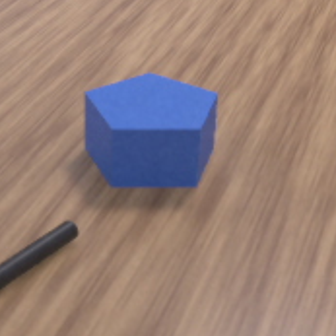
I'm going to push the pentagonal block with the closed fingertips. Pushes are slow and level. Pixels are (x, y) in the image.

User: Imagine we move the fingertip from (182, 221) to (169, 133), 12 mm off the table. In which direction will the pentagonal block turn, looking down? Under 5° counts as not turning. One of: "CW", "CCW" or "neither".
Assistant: CCW
